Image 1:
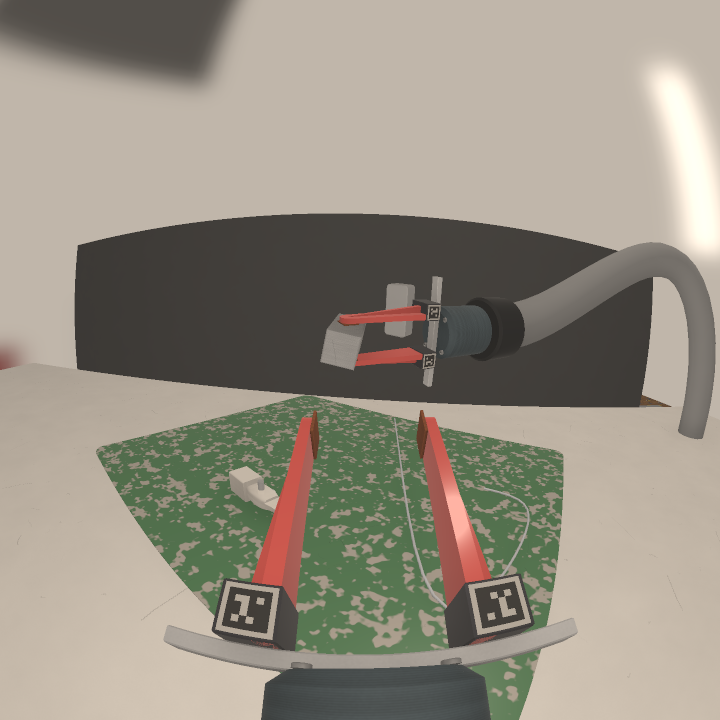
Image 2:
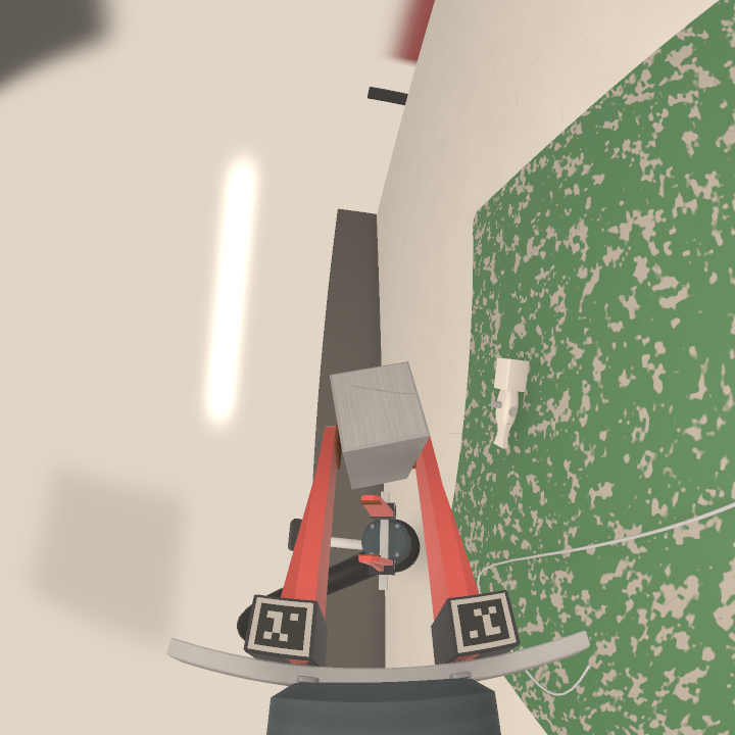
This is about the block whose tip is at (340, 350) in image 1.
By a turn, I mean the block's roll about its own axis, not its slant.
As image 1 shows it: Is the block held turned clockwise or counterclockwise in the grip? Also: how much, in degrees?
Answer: clockwise, 11.1°
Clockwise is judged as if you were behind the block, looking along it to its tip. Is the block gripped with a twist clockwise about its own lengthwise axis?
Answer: no
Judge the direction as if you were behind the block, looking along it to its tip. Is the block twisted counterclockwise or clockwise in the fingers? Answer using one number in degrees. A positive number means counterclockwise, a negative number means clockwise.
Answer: 11.1
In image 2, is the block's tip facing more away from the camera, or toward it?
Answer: away
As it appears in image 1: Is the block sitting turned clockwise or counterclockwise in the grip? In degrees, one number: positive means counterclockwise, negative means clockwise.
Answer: -11.1
